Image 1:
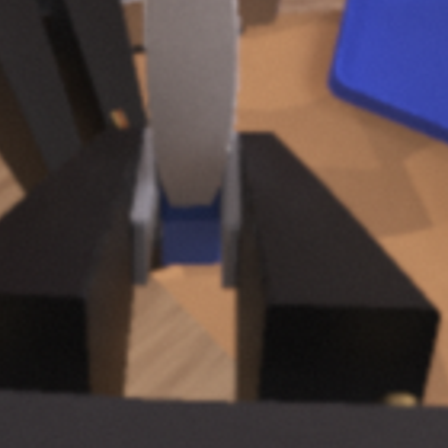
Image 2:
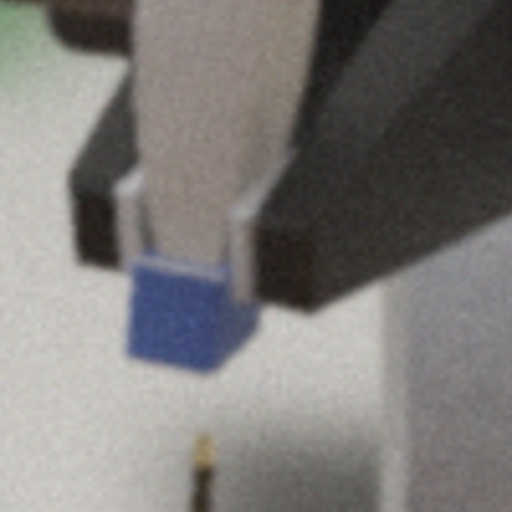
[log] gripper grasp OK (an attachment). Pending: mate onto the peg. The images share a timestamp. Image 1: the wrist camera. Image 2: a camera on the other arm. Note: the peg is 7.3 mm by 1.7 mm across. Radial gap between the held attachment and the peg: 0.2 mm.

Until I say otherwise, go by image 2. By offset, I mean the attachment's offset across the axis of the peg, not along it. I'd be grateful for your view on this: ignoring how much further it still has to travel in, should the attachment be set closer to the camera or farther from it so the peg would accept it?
closer
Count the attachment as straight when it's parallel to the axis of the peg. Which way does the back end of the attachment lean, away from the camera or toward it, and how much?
Toward the camera, 6.3 degrees.
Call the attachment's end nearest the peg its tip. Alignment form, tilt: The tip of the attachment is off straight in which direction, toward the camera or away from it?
The tip is off straight by 6.3° away from the camera.
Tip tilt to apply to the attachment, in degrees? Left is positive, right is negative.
-3.9°
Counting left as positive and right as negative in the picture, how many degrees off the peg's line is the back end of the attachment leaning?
-3.9°
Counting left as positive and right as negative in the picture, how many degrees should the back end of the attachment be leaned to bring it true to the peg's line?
3.9°
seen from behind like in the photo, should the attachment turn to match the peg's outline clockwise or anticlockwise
anticlockwise
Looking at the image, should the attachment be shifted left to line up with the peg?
No
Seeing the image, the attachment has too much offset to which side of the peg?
The left
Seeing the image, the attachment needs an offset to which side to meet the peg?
The right
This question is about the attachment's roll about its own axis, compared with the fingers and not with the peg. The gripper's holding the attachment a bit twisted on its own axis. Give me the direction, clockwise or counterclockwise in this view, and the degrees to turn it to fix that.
Clockwise, 4.7°
